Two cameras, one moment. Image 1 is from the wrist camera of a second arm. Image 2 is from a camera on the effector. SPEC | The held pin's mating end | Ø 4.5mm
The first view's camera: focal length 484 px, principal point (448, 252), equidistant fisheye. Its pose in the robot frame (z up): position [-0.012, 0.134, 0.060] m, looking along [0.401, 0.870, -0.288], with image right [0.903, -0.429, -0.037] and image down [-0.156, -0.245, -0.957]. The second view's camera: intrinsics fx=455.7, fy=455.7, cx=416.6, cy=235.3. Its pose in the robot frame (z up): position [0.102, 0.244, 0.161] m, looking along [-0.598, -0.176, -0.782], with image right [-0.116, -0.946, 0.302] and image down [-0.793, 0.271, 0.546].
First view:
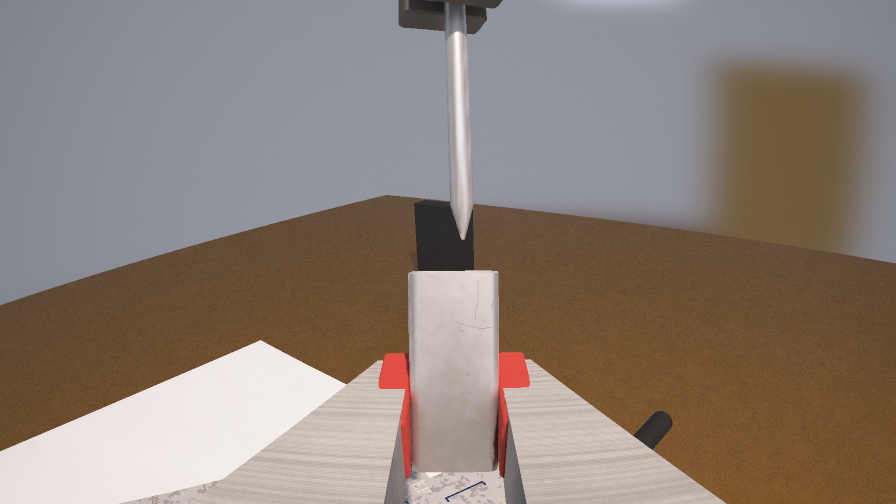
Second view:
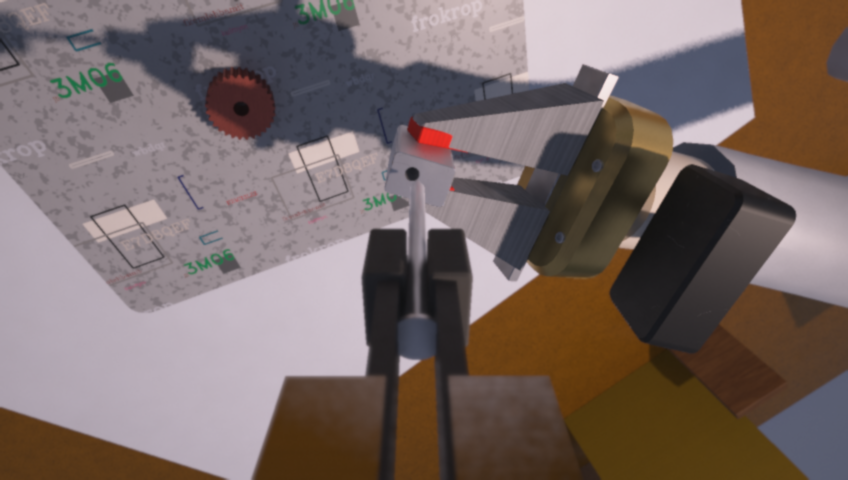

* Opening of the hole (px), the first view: (460, 271)
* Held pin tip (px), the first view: (463, 239)
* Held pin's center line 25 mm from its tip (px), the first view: (458, 113)
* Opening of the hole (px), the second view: (412, 174)
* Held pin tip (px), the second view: (417, 180)
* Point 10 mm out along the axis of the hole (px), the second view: (412, 185)
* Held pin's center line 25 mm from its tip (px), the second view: (417, 214)
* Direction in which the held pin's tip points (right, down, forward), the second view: [0.00, -0.48, 0.88]
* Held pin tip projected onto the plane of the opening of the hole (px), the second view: (417, 174)
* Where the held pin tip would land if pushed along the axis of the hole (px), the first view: (463, 271)
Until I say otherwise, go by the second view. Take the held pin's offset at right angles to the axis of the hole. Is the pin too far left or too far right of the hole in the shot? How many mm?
Right, 2 mm
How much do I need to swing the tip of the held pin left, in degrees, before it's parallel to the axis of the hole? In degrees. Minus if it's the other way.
0.3
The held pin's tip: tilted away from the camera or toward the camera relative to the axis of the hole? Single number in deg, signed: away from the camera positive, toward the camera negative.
-1.1
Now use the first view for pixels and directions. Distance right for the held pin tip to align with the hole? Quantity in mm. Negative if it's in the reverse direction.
-1
